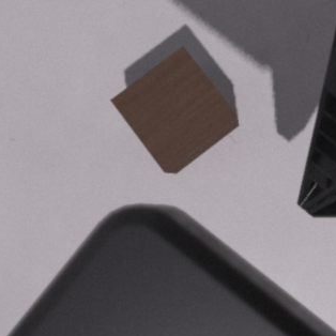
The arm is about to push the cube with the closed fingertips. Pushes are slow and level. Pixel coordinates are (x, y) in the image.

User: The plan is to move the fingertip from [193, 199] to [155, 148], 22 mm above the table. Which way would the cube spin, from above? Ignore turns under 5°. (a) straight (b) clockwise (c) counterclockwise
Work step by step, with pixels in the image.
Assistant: In the image, it goes mostly up.
The center of mass is at [179, 113].
The push's line passes left of the center of mass.
Pushing up, left of the center of mass, turns it clockwise.
Answer: b
